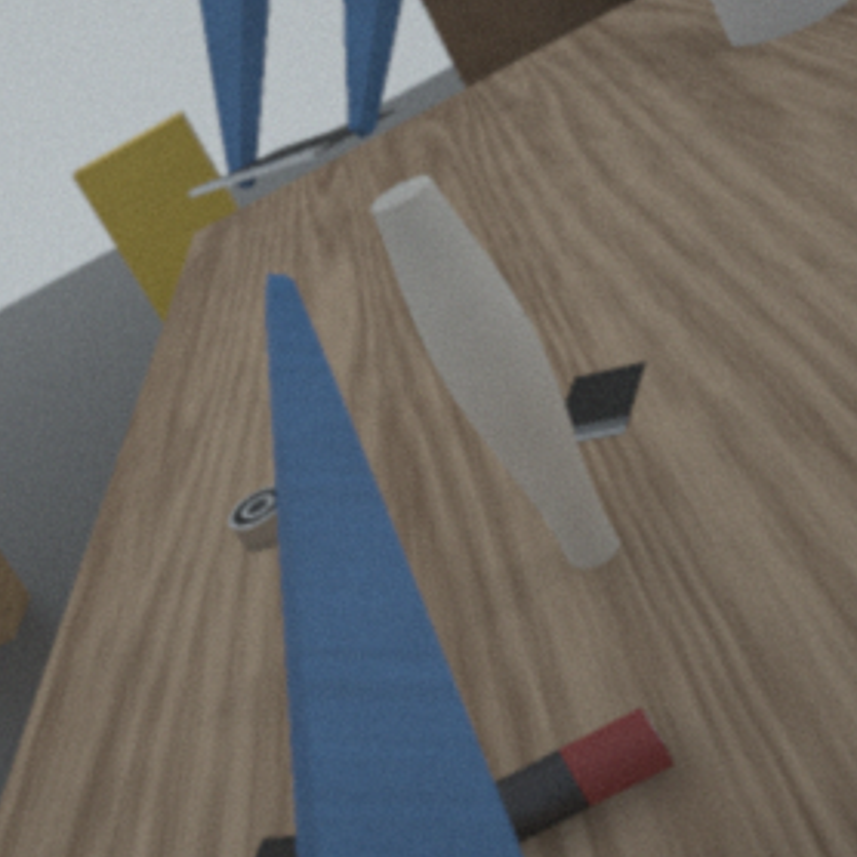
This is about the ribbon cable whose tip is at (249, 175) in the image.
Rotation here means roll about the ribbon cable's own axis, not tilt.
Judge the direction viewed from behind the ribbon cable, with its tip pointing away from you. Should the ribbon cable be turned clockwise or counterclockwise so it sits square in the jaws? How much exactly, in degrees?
Clockwise, 6°
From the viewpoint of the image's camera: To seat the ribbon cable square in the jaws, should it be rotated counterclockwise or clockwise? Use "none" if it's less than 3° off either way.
Counterclockwise
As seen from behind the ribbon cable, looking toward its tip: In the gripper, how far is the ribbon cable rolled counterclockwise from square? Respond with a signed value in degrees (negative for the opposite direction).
6
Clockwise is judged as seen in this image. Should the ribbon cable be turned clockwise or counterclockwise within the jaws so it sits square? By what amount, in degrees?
Counterclockwise, 6°
